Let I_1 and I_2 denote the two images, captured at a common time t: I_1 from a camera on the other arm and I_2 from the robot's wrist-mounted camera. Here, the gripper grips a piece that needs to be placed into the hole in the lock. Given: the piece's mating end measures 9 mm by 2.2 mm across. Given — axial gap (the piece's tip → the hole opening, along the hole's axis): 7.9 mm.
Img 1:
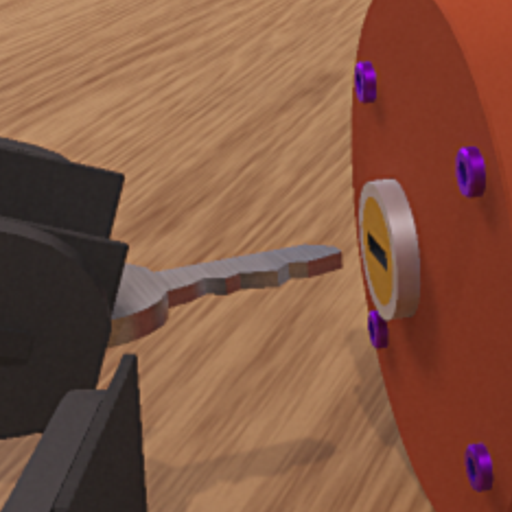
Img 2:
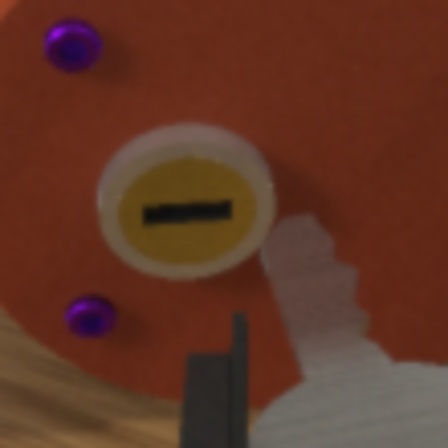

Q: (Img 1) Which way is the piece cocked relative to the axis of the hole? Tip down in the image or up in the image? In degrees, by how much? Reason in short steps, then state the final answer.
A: Tip at [338, 257]
20 mm back along its center line: [185, 286]
If it were straight, that would be at [181, 279]
The difference has a component of 7.3 px down in the image
At about 8.13 px/mm, that's 7.3 / 8.13 = 0.9 mm
Its back end leans asin(0.9 / 20) = 3° that way, so its tip points up in the image
Final answer: up, 3 degrees
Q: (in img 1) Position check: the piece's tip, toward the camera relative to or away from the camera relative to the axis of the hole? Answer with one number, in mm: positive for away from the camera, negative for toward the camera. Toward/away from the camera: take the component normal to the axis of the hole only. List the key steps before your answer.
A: Img 1: tip at [338, 257], hole at [377, 251]
Img 2: tip at [297, 224], hole at [187, 212]
Let g be the gap along the axis, d the offset away from img 1's camera, and s the offset downward in img 1
s ≈ 0.0 mm
In img 1 it looks 5.0 mm out along the axis: 0.97 g + 0.24 d = 5.0
In img 2 it looks 11.0 mm across the axis (right is positive): -0.96 d + 0.28 s = 11.0
Solving: g = 8.0 mm, d = -11.5 mm
Final answer: -11.5
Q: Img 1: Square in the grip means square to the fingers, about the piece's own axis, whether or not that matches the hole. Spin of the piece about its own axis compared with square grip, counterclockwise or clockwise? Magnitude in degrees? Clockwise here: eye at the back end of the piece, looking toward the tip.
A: counterclockwise, 4 degrees
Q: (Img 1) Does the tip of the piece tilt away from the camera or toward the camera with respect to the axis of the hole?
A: away
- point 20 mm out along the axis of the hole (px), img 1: [231, 271]
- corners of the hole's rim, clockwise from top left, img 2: [142, 205], [232, 199], [232, 219], [143, 225]
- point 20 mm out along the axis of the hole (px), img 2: [204, 341]
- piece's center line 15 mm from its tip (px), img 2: [333, 323]
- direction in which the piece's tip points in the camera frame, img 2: [-0.21, -0.61, 0.76]
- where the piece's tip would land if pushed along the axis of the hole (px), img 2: [287, 176]
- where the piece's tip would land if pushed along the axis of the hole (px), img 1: [398, 248]
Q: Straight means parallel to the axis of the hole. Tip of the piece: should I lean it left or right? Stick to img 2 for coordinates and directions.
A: Right.
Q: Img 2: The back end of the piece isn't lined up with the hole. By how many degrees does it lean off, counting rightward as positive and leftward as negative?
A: +6°
